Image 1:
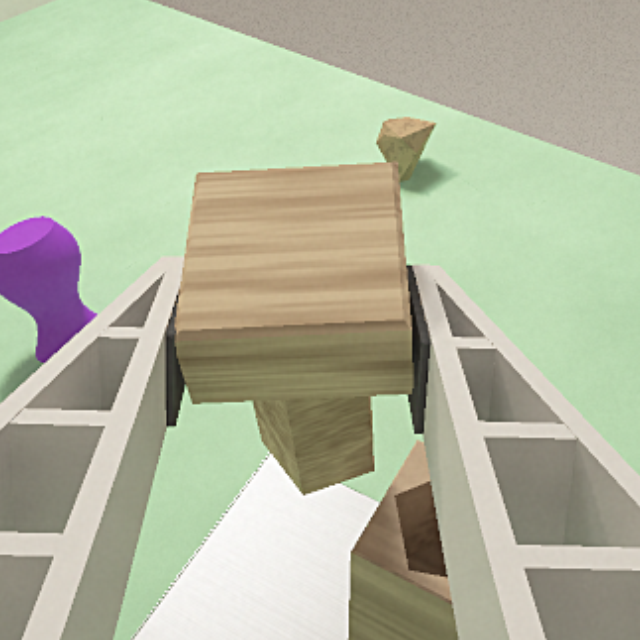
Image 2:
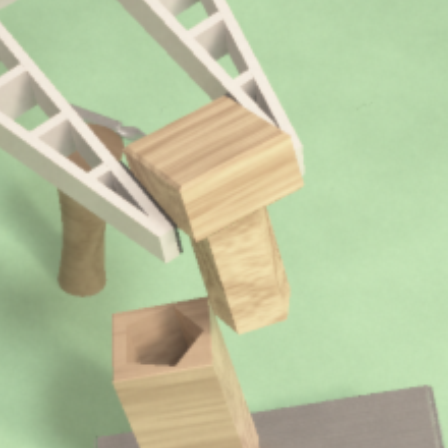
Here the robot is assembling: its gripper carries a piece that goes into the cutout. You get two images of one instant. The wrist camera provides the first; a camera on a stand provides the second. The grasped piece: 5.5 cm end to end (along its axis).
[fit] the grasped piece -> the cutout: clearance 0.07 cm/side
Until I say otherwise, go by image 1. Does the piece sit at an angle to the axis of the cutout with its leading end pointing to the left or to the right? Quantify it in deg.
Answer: Right, 3 deg

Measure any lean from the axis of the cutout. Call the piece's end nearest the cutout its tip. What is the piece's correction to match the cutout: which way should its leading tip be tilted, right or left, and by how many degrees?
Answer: Left, 3 degrees

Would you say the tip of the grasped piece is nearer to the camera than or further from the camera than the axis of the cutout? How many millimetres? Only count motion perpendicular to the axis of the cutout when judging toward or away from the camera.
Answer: Further, 11.4 mm

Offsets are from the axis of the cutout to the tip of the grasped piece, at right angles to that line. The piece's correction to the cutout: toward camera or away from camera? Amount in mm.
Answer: Toward camera, 11.4 mm.

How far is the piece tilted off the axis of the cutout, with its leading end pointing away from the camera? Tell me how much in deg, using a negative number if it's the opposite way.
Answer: +9

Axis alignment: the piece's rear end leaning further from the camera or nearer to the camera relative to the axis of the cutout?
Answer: Nearer

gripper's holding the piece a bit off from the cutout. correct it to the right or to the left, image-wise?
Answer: to the right

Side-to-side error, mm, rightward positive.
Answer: -24.6 mm
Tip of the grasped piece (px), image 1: [323, 439]
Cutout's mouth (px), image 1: [457, 525]
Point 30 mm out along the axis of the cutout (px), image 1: [472, 410]
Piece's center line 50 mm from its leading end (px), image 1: [296, 261]
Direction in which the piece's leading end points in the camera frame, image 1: [0.07, 0.73, 0.68]
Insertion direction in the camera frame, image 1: [0.00, 0.83, 0.56]
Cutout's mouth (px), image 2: [160, 338]
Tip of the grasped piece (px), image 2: [254, 308]
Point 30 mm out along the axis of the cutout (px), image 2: [131, 262]
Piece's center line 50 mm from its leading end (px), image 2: [207, 154]
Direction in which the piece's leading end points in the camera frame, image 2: [0.36, 0.81, 0.46]
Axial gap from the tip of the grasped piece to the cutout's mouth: 5.4 mm
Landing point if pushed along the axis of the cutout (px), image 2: [259, 322]
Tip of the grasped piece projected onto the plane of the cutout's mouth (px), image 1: [323, 457]

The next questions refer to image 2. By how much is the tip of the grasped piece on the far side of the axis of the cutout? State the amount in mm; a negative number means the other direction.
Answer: -5.9

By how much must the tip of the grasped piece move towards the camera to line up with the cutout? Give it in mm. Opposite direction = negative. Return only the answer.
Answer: -5.9

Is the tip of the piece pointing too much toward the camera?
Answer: Yes

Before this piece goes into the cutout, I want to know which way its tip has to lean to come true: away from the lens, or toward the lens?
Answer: Away from the lens
